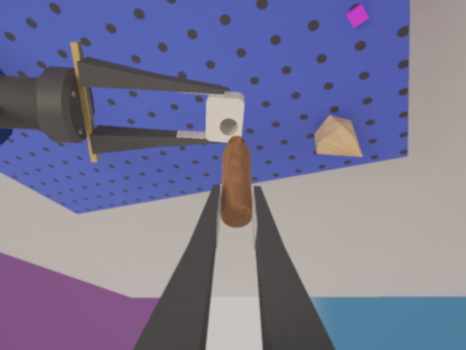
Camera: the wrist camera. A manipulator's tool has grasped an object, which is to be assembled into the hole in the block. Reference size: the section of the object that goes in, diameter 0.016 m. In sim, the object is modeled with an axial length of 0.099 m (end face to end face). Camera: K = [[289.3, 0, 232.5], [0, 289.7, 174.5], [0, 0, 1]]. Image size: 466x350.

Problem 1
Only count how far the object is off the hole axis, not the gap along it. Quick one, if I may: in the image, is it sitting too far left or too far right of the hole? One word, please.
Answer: right
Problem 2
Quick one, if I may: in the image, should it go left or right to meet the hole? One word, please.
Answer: left
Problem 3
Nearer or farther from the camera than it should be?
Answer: farther
